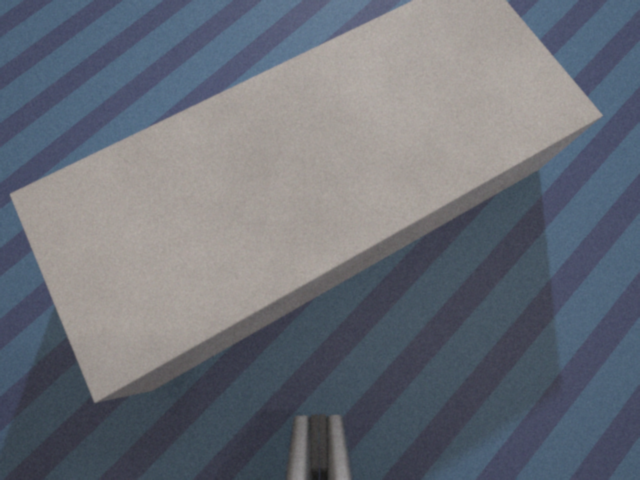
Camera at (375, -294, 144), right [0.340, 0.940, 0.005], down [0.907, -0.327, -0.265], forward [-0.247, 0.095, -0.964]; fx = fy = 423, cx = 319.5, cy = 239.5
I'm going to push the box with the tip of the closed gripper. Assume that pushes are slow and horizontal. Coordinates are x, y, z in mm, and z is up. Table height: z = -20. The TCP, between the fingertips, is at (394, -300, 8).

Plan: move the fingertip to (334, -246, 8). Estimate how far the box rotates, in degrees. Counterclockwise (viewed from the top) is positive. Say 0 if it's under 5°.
11
